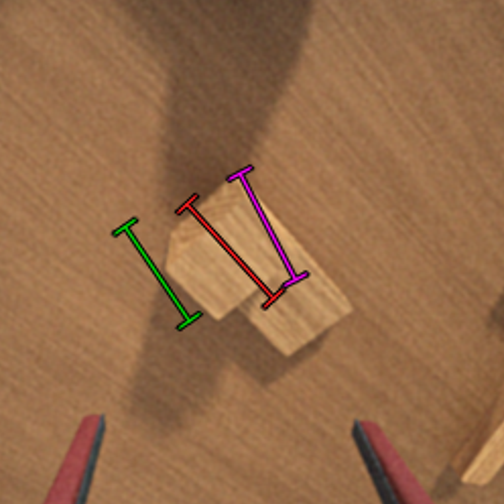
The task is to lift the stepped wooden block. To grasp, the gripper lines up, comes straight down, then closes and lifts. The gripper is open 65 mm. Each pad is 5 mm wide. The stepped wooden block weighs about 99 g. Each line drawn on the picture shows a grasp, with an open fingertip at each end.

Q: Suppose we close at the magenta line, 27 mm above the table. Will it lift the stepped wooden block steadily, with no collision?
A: Yes.
